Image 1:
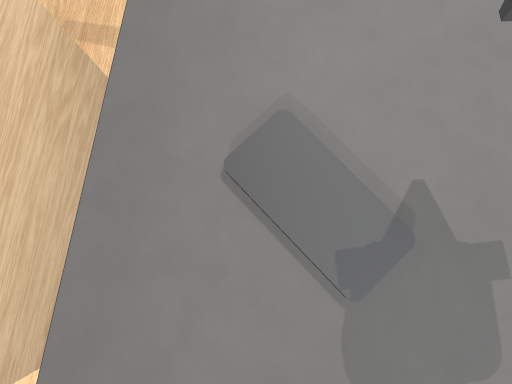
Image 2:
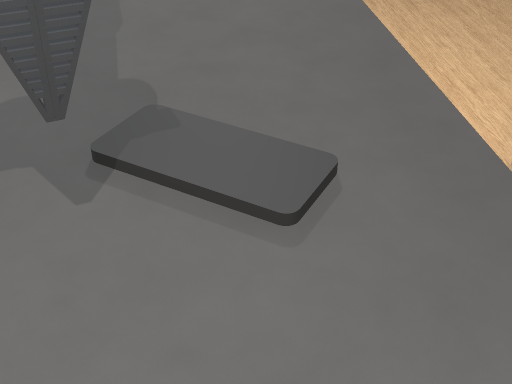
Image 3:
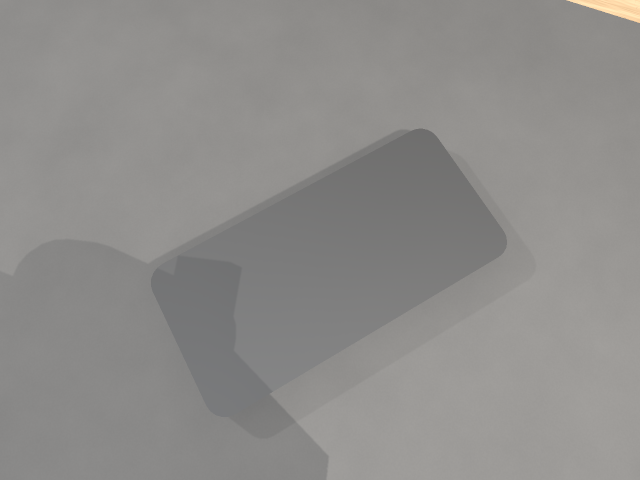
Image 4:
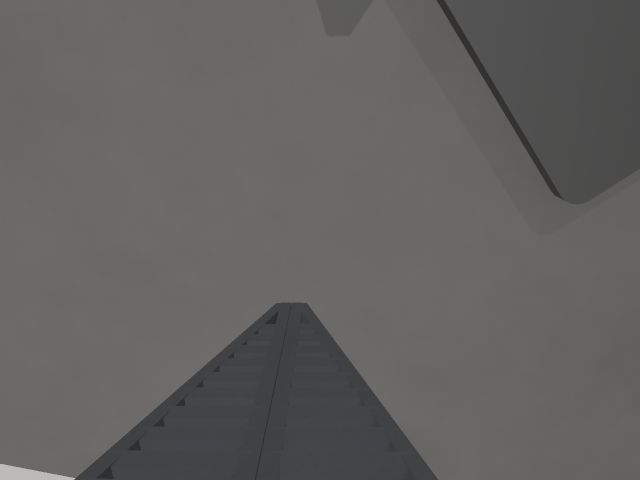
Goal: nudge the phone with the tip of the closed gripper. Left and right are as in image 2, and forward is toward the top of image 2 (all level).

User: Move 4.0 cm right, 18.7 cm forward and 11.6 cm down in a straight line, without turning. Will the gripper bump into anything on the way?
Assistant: Yes.
